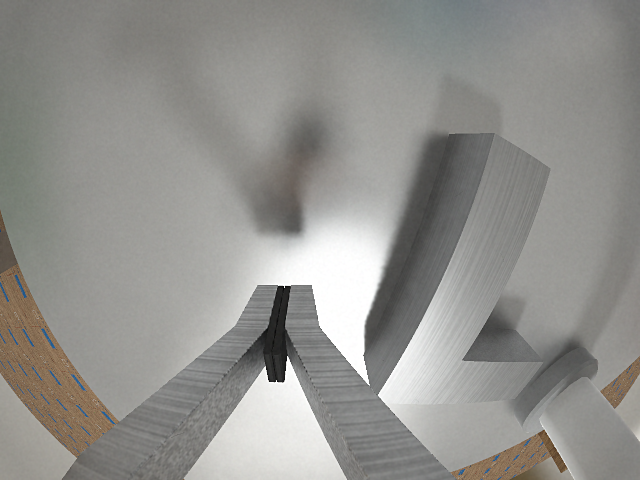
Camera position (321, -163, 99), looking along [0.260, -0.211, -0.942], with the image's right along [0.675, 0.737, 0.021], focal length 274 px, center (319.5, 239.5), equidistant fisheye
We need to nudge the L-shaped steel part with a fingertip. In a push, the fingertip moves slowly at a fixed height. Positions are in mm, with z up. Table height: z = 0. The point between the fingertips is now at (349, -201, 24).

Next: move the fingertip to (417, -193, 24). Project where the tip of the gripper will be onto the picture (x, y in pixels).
(416, 381)

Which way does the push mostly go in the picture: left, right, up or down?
right

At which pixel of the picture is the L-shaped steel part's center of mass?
(463, 318)

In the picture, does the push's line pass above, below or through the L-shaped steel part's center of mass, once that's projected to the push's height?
Below it

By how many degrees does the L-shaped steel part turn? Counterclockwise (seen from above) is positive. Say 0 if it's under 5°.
23
